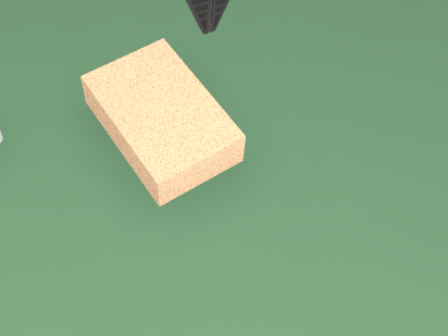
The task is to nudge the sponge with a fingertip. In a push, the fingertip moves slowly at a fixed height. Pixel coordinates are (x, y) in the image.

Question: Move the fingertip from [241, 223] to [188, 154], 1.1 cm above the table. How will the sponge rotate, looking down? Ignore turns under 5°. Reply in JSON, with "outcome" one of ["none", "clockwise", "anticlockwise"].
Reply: {"outcome": "none"}
